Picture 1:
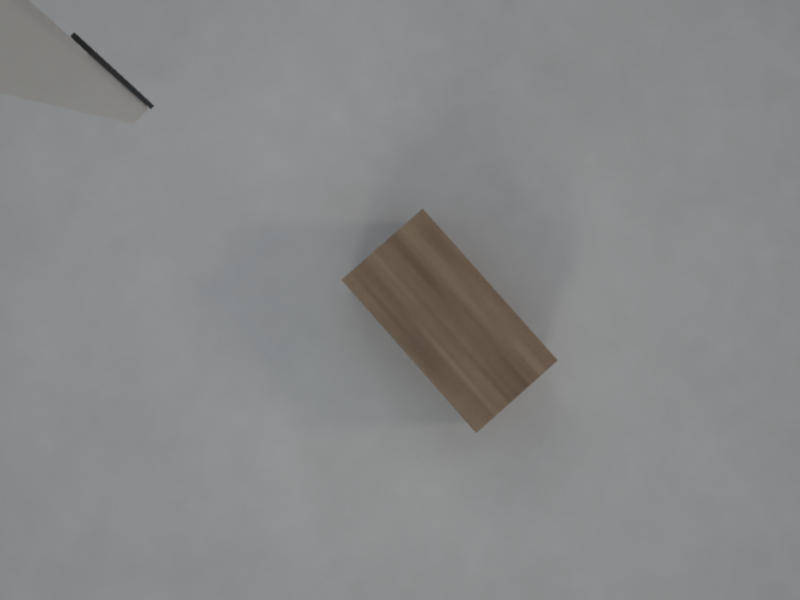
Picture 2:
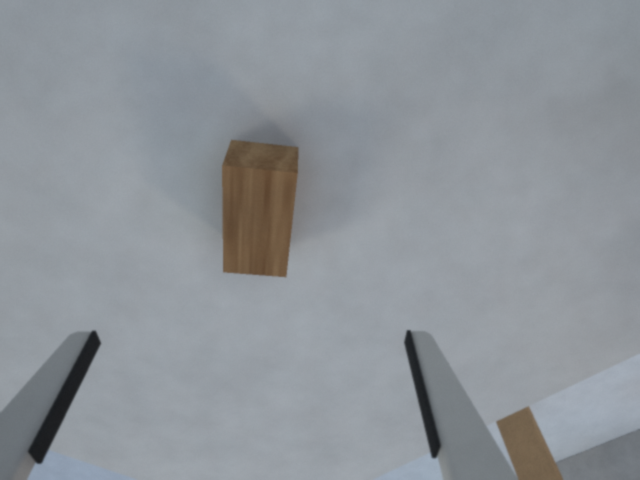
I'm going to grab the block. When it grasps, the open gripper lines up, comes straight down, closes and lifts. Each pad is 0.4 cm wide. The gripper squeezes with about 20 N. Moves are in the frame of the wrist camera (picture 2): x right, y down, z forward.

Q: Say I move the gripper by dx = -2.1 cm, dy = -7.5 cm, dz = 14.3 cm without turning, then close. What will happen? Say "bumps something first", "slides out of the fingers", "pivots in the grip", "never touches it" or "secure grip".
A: never touches it
